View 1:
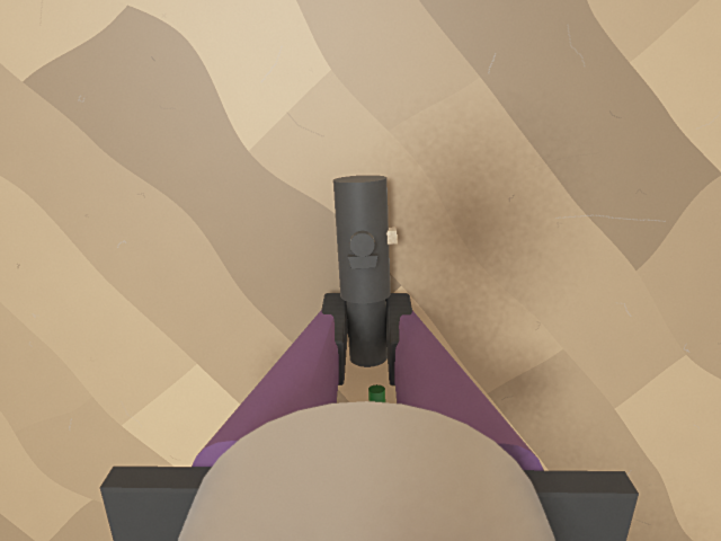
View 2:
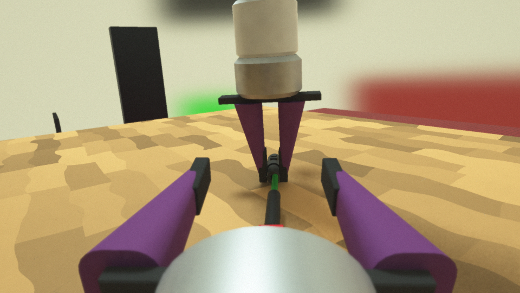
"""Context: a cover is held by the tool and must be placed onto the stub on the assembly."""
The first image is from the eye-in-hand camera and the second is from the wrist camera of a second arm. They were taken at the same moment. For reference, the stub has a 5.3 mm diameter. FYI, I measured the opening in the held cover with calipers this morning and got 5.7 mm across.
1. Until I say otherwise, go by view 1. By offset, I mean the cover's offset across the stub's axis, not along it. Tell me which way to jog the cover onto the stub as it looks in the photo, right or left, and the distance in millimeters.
Right, 2 millimeters
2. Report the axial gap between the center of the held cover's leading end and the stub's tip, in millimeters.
9
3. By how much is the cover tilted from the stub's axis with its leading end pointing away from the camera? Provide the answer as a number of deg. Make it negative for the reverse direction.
0.0
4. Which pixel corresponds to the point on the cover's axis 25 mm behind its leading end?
(364, 283)
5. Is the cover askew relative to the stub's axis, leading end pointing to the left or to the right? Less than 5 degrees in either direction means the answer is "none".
none
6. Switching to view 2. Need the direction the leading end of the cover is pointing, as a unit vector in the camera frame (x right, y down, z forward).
[-0.07, 0.24, -0.97]
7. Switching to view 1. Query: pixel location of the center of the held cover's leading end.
(368, 358)
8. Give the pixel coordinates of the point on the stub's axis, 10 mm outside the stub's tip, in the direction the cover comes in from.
(375, 360)
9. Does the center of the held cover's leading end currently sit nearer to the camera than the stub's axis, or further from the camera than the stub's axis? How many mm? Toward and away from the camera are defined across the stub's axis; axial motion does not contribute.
4 mm further
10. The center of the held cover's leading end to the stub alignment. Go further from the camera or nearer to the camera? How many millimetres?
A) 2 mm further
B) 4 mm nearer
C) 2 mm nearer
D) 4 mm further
B
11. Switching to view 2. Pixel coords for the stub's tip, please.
(275, 176)
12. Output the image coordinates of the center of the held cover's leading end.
(273, 177)
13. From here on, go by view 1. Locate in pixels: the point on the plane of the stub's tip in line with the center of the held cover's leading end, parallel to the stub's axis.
(369, 382)
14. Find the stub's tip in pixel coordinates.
(376, 389)
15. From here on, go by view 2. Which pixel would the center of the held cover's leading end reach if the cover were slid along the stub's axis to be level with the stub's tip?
(272, 181)
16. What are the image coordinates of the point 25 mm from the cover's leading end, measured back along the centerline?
(273, 169)
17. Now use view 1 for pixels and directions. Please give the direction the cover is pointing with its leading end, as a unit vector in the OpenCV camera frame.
[0.05, 0.95, 0.31]
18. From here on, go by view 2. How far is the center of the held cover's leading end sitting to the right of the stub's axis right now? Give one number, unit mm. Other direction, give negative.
-2
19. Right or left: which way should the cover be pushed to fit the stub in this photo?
It should be pushed to the right.
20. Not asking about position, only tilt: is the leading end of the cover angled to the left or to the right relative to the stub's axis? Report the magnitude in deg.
0.1 degrees right
